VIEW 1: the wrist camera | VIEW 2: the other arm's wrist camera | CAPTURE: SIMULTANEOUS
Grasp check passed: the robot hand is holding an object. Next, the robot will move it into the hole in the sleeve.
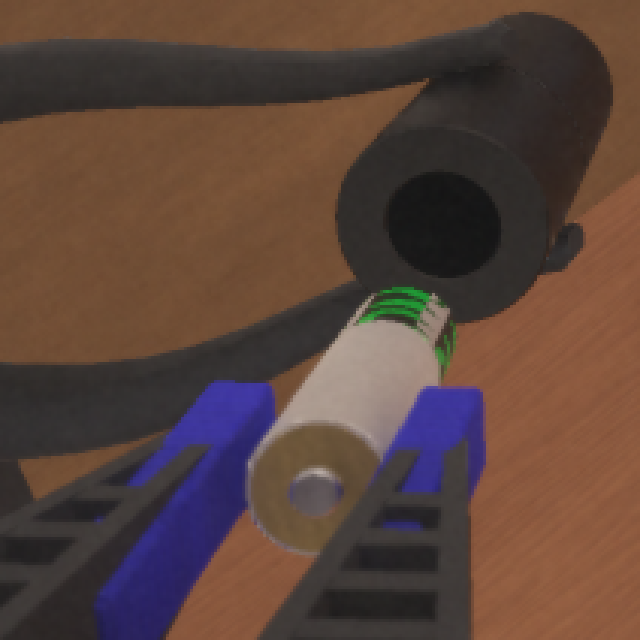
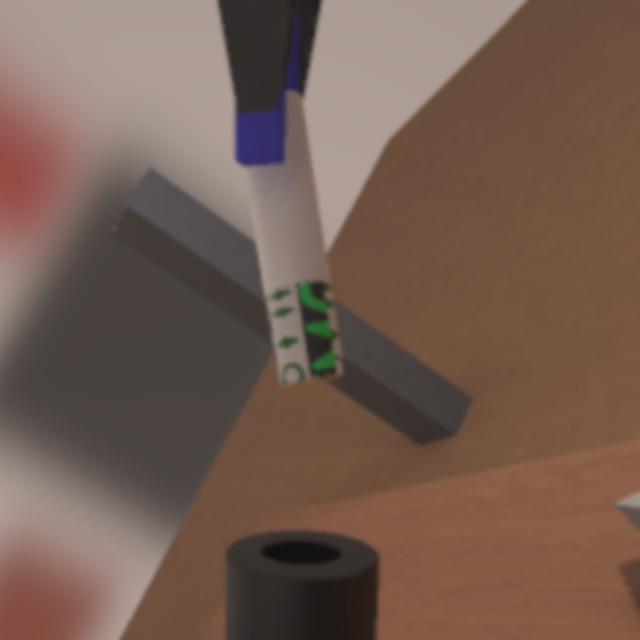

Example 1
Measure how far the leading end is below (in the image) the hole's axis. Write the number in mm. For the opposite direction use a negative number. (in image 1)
1

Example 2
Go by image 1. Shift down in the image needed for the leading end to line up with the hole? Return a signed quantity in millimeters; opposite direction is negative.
-1

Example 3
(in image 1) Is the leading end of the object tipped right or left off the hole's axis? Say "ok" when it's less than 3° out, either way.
Left

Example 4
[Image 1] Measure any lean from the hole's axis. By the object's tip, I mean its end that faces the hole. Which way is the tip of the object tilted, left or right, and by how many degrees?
Left, 7.3 degrees

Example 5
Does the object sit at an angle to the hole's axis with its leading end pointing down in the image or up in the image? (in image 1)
Down

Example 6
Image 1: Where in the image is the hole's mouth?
(442, 227)

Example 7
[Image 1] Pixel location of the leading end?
(404, 335)

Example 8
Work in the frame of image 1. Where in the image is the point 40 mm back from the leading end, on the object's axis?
(328, 470)

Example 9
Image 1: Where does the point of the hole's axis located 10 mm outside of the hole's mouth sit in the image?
(422, 258)

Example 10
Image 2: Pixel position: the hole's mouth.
(301, 551)

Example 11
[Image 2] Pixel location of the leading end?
(311, 381)

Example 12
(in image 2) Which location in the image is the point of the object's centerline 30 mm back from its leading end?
(282, 194)

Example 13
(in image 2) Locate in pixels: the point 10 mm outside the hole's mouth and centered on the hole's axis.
(302, 493)

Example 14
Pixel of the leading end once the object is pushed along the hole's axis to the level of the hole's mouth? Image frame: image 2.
(308, 546)

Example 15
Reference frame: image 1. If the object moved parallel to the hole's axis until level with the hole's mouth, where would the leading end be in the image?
(465, 235)
